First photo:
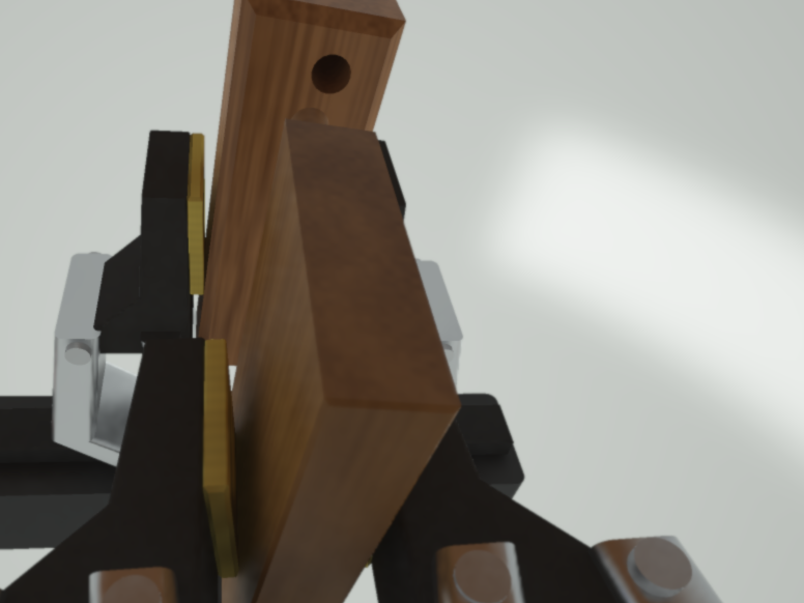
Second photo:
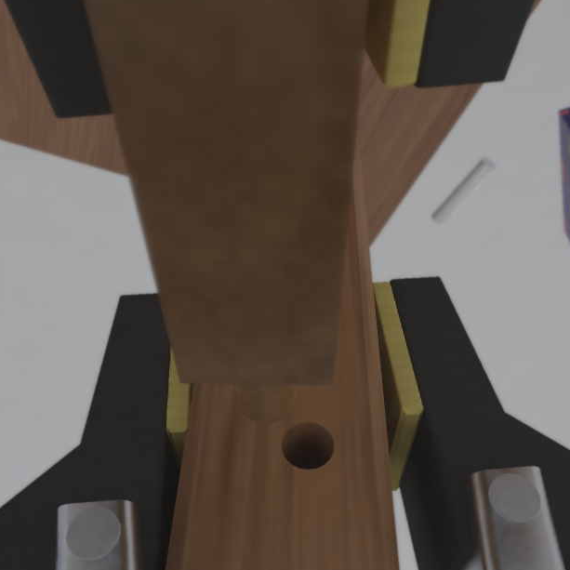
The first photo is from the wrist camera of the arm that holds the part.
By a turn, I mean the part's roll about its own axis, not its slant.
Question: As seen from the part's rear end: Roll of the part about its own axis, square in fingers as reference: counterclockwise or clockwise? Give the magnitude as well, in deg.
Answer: clockwise, 10.6°
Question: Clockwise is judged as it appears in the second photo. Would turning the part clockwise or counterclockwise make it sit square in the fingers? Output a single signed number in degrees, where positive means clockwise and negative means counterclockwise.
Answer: -10.6
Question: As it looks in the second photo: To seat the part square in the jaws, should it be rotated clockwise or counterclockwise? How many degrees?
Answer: counterclockwise, 10.6°
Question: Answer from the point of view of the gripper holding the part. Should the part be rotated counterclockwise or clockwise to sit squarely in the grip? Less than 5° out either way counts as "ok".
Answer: counterclockwise
